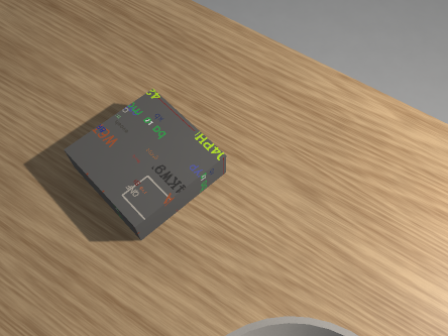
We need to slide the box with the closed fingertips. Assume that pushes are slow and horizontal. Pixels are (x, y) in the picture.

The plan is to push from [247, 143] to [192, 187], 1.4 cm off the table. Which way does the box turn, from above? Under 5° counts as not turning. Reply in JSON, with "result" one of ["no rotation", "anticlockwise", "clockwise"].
{"result": "clockwise"}
